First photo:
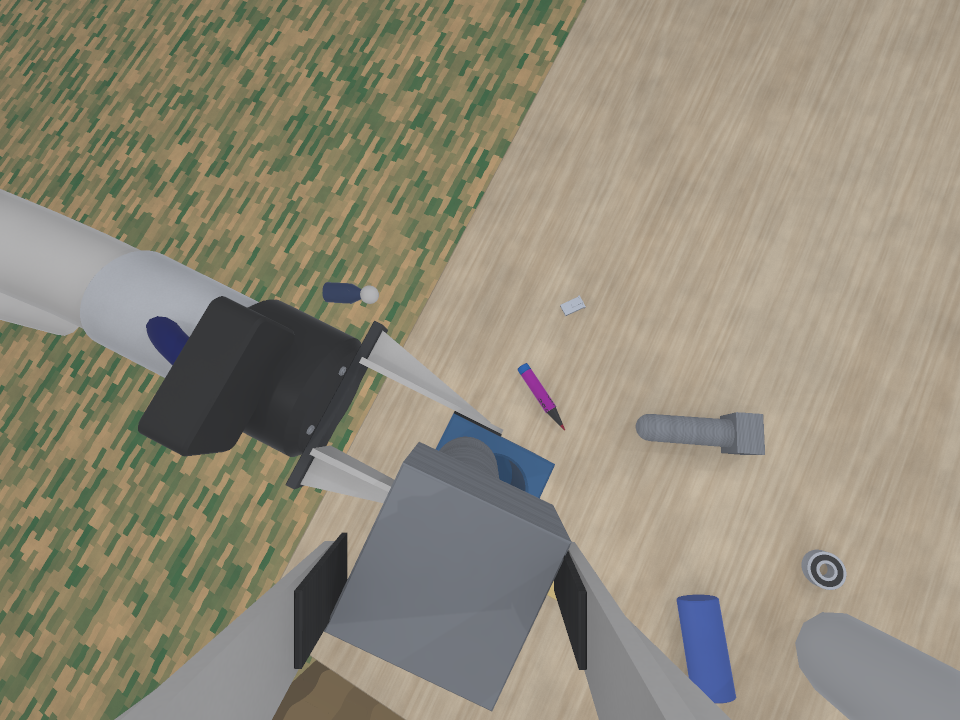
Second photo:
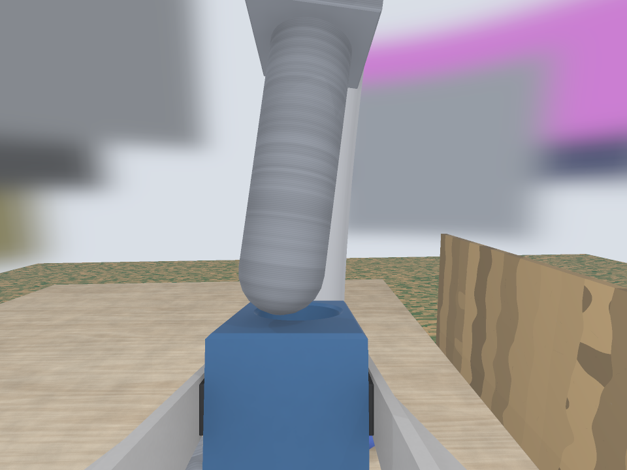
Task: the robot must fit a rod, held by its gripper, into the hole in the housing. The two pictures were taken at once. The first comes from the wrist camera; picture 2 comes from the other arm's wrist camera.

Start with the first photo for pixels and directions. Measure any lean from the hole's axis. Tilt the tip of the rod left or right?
Left
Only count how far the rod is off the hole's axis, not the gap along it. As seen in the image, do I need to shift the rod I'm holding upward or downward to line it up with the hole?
downward
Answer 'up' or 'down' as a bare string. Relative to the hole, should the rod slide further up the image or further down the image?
down
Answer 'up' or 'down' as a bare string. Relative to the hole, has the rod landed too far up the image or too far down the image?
up
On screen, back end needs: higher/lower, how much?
Higher, 6.4°
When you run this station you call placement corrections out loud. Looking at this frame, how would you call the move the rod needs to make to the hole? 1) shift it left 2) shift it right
2
